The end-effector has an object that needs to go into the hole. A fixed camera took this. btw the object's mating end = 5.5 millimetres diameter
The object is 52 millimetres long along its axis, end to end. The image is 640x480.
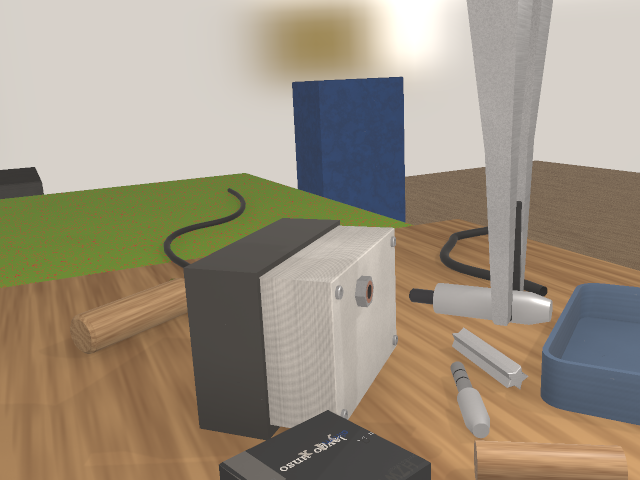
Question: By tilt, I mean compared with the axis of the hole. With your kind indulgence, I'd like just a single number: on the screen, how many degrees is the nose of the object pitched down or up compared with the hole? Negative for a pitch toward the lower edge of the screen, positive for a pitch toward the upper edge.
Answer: +1.9°
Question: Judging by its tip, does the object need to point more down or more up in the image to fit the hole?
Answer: down
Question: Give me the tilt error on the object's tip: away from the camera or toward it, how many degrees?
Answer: Away from the camera, 6.8°
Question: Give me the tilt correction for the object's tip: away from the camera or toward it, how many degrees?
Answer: Toward the camera, 6.8°
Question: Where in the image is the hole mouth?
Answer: (369, 291)
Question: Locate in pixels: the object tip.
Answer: (410, 294)
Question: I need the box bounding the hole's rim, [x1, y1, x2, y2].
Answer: [367, 284, 371, 298]
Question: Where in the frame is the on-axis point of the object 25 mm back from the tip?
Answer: (473, 302)
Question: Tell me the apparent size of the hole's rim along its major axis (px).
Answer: 14
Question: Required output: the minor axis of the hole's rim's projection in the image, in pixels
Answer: 4
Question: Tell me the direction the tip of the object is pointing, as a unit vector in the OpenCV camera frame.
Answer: [-0.88, -0.07, 0.47]
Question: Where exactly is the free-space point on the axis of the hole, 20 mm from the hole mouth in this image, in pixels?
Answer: (418, 295)
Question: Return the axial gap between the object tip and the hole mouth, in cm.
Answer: 1.69
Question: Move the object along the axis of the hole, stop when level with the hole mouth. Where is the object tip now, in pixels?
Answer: (369, 291)
